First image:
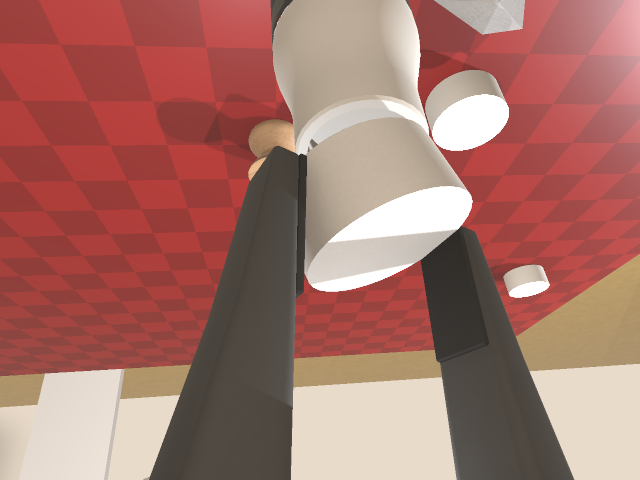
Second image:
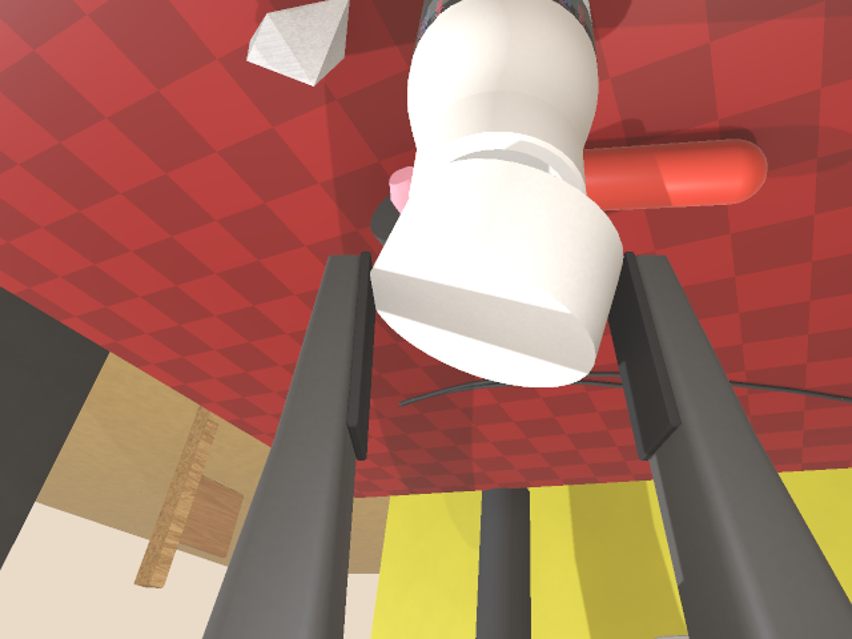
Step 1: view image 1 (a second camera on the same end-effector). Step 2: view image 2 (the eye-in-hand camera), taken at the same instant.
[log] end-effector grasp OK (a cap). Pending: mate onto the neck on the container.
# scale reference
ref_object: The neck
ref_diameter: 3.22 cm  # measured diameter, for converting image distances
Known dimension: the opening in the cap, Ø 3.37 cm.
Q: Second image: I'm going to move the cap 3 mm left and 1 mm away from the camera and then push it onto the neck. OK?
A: Not yet. Swing the cap's tail end 17° right and 6° toward the camera, pivoting on its leading end. Then make that move, and slide it straight on.
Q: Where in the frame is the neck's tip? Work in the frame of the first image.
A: [362, 150]
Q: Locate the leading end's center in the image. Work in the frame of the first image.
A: [354, 180]
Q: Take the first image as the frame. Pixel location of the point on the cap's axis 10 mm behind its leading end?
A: [373, 215]
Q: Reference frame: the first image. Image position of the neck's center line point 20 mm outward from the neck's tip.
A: [374, 220]
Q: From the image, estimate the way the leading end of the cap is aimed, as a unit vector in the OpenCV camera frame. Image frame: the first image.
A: [-0.38, -0.81, 0.44]
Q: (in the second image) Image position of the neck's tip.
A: [495, 208]
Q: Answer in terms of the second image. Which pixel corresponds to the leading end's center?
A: [510, 240]
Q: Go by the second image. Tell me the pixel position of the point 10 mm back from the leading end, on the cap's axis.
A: [492, 287]
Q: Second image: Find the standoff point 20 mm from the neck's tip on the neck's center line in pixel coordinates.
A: [491, 294]
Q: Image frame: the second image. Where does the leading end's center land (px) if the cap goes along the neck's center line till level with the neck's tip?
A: [511, 203]
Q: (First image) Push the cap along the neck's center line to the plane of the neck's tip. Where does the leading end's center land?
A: [349, 150]
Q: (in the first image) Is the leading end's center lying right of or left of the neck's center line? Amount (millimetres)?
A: 3 mm left
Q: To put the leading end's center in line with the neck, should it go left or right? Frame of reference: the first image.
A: Right
